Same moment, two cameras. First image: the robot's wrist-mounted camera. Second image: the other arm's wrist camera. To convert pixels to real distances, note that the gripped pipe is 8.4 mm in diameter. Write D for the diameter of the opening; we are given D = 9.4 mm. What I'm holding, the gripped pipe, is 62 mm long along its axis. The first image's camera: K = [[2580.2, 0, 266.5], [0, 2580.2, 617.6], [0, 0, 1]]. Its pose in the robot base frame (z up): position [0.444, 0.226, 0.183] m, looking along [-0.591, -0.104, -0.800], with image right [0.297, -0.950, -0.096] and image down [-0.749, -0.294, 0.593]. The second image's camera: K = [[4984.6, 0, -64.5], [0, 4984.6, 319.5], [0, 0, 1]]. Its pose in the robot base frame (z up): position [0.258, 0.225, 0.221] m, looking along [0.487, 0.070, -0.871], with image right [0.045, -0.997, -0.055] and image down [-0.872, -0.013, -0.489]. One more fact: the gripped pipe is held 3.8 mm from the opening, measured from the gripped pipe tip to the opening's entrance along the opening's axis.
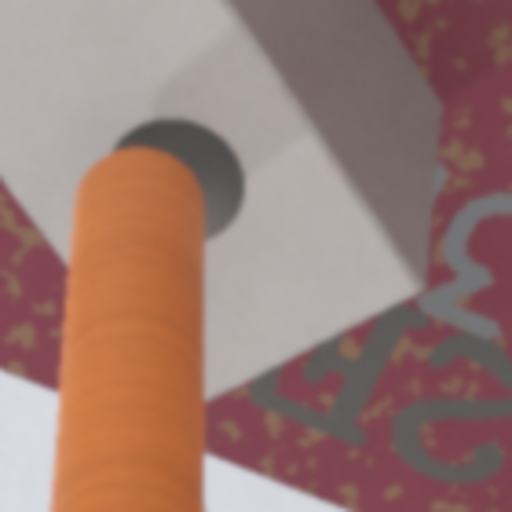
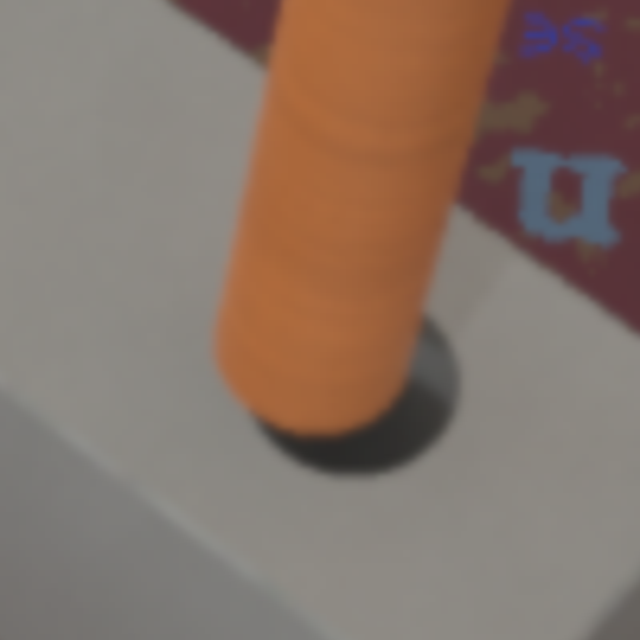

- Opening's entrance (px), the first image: [175, 183]
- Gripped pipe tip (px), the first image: [139, 207]
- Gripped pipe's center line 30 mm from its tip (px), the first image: [130, 457]
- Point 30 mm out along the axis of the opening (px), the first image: [109, 423]
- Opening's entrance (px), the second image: [352, 381]
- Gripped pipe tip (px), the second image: [311, 347]
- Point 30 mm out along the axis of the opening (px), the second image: [366, 8]
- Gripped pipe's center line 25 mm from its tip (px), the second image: [391, 17]
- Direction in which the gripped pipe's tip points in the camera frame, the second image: [-0.06, 0.52, 0.85]
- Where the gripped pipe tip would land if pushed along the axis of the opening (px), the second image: [310, 390]
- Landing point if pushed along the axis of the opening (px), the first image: [147, 180]
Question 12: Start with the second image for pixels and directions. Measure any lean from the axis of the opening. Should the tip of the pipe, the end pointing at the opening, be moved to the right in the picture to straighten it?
Yes
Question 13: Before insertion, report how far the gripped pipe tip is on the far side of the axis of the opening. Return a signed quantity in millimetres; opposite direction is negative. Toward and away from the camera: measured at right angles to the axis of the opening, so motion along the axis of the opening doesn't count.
-0.5
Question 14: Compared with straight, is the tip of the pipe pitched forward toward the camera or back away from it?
The tip is pitched forward toward the camera.
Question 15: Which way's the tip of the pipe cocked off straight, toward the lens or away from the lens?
Toward
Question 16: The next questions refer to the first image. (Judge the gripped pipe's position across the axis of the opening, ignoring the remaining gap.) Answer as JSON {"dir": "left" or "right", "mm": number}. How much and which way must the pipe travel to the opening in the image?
{"dir": "right", "mm": 1.8}
